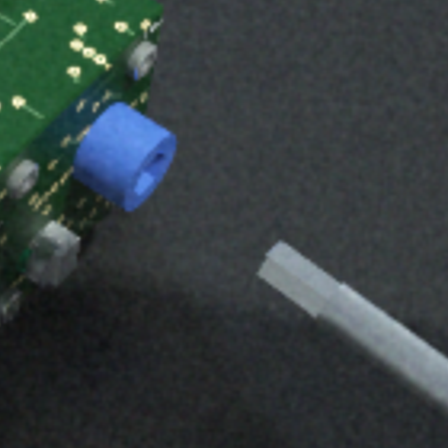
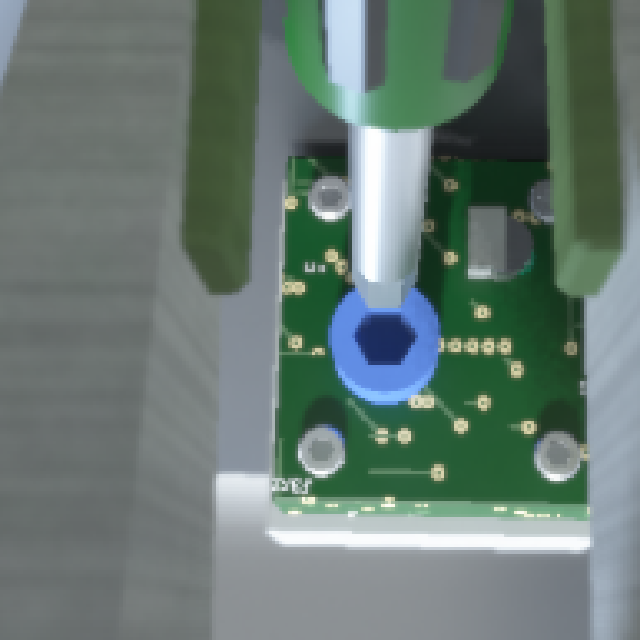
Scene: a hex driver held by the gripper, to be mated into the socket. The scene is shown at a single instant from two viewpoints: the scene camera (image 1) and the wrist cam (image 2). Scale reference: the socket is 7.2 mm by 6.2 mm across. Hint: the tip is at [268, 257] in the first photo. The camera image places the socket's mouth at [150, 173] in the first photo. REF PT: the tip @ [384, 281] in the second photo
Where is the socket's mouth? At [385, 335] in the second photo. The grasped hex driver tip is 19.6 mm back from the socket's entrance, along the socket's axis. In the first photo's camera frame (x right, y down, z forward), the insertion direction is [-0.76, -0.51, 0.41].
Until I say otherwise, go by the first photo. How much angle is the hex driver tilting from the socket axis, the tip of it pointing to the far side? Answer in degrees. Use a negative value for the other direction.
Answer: -3

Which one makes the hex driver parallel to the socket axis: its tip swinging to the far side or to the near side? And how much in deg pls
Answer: Far side, 3°

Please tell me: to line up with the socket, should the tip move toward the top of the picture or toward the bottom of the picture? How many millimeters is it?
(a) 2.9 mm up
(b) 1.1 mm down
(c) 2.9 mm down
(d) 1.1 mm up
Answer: d

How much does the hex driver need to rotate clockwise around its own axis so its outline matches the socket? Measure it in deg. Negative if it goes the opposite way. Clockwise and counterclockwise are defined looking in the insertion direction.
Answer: 1

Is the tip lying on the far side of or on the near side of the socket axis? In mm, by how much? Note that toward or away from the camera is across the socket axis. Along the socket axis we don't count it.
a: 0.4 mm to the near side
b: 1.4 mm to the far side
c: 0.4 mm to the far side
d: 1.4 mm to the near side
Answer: b

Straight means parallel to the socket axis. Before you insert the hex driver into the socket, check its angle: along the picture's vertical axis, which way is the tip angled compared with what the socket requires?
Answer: Up
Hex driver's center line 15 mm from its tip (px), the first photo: [361, 325]
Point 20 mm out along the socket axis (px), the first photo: [273, 251]
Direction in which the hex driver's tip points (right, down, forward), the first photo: [-0.74, -0.57, 0.36]
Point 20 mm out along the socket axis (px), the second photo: [382, 298]
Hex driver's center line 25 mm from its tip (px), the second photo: [388, 193]
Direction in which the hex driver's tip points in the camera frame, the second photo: [-0.01, 0.48, 0.88]
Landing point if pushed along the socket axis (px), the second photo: [386, 319]
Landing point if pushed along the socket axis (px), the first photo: [148, 181]

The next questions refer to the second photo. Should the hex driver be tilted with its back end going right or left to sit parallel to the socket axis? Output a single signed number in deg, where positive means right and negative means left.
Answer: -1
